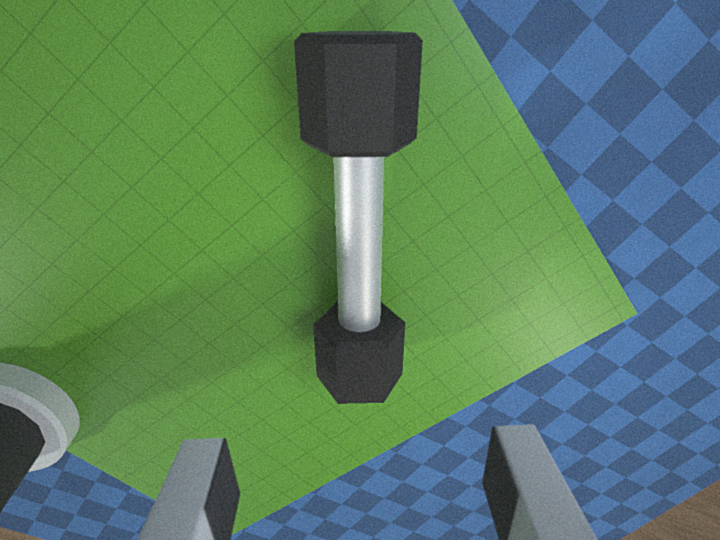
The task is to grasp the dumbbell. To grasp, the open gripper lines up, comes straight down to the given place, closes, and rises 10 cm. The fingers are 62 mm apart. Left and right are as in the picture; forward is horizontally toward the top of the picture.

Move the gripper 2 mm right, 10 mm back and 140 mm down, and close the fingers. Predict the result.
It's held firmly, and lifts cleanly.
